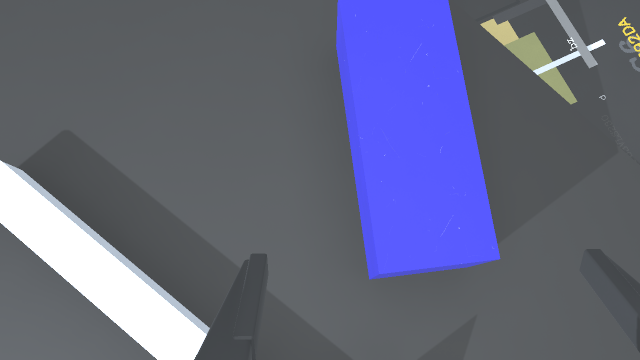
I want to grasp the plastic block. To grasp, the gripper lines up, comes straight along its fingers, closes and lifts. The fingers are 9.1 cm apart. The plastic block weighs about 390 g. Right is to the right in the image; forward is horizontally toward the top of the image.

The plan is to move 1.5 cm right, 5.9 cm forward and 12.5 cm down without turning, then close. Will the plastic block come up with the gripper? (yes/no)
yes

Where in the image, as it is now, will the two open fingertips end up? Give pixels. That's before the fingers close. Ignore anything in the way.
[323, 173] and [488, 170]
